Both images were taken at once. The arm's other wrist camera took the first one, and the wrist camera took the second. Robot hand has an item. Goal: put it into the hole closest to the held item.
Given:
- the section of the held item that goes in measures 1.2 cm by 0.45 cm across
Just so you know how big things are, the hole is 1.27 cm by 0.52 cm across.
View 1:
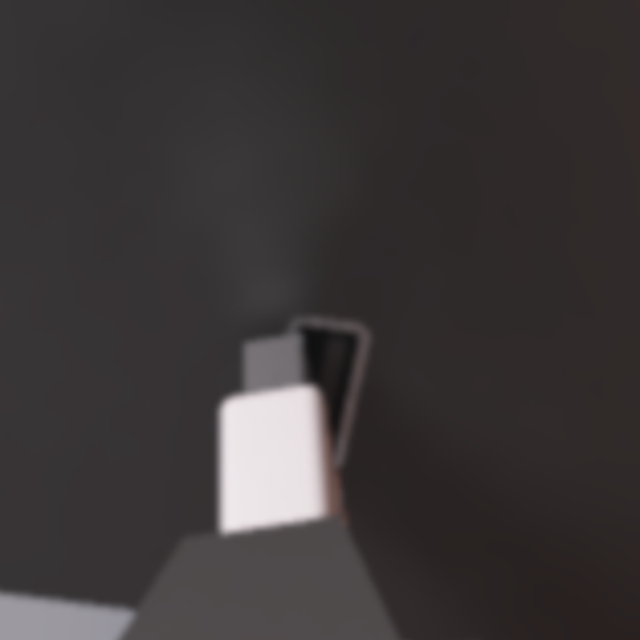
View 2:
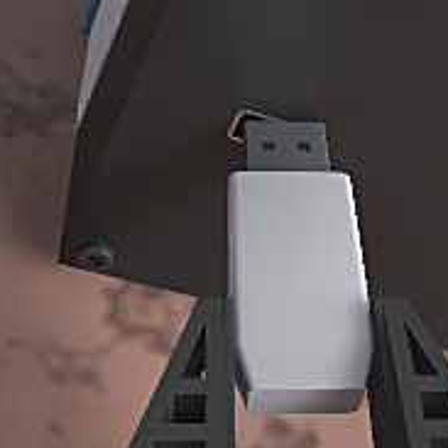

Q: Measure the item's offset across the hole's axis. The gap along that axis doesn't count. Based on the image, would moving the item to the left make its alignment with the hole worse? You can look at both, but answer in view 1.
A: Yes

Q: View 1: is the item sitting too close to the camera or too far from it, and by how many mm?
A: too close to the camera, 0.7 mm

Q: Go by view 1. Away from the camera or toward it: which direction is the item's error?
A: Toward the camera.

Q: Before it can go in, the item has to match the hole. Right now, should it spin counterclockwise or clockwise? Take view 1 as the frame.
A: clockwise
